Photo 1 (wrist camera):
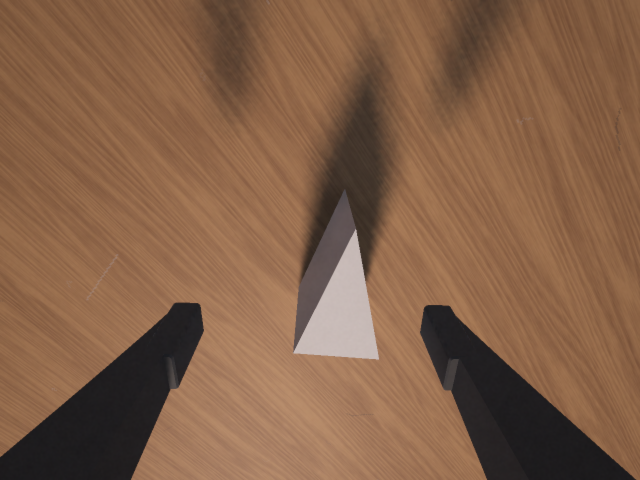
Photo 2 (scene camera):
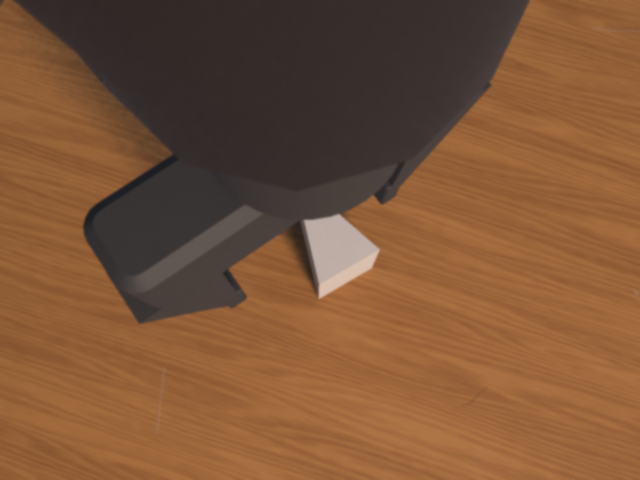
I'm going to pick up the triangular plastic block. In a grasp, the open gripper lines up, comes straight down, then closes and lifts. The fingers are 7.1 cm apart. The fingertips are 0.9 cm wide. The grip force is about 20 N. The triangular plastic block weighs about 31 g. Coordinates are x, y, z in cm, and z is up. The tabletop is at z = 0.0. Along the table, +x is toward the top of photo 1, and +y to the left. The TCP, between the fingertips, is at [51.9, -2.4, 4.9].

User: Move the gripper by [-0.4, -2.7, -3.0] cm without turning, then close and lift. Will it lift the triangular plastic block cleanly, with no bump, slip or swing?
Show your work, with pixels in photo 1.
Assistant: Open fingertips: [291, 280] and [466, 282]
Their height above the table: 2.0 cm
Way in: clear.
The fingers overlap it by 2.5 cm from their tips.
Width at the pads: 2.3 cm
Once gripped, the pads press on it about 15° from head-on.
Weight: about 31 g
Center of mass: [338, 284], 0.0 cm horizontally from the middle of where it's gripped
The pads can hold that.
Answer: Yes.

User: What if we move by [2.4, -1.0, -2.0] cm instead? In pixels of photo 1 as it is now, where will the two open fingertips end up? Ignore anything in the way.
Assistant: [237, 227] and [440, 229]

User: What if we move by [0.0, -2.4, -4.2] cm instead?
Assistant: [285, 259] and [449, 260]
